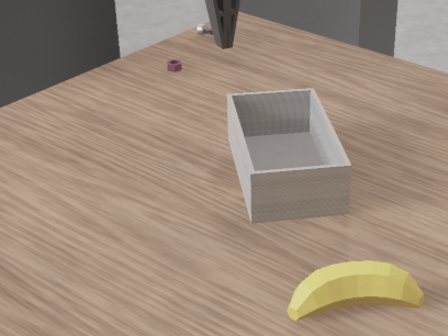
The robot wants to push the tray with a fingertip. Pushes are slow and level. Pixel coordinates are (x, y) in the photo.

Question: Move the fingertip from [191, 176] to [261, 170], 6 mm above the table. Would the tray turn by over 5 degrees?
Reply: No
